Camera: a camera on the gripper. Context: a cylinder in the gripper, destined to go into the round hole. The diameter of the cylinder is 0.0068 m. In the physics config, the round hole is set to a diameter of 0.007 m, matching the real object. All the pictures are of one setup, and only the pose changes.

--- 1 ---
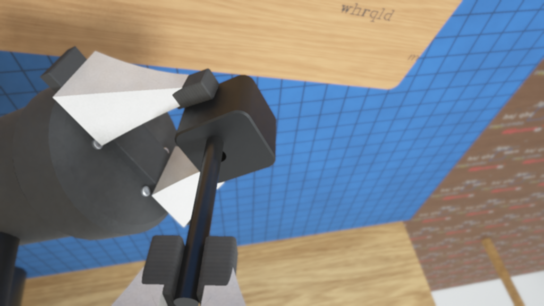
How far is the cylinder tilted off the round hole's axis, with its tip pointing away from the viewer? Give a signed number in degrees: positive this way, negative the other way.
-3
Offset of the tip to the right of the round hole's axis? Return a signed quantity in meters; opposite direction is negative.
-0.0020
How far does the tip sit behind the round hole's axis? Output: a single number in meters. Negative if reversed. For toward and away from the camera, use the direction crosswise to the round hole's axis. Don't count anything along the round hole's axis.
-0.0069
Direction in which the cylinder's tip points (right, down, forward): [0.02, -0.71, 0.70]

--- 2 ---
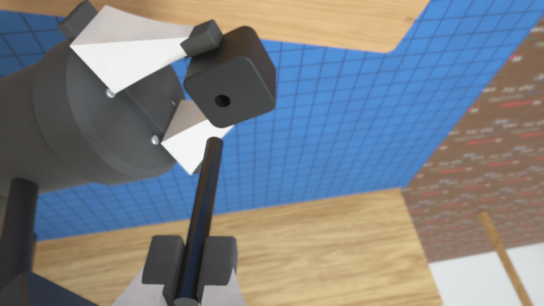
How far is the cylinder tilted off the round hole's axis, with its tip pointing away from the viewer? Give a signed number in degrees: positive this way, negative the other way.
0
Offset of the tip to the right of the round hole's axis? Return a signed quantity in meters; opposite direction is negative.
0.0000
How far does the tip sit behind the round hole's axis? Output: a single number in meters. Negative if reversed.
0.0000
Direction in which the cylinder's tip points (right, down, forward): [0.02, -0.71, 0.70]

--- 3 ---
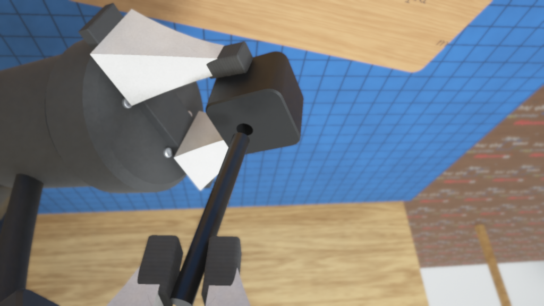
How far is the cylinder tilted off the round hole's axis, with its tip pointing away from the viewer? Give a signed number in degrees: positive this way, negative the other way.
-3
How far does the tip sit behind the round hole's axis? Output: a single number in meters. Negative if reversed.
-0.0059
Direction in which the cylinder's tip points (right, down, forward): [0.21, -0.74, 0.64]

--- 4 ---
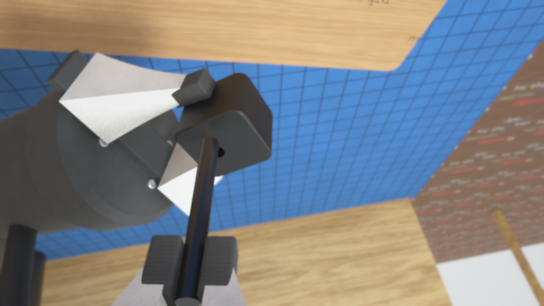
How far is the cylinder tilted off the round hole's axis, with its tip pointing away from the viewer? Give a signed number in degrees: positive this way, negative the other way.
1
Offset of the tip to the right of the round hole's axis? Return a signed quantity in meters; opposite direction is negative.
-0.0032
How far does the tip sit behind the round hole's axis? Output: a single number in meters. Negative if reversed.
-0.0114
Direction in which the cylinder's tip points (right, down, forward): [-0.02, -0.71, 0.71]
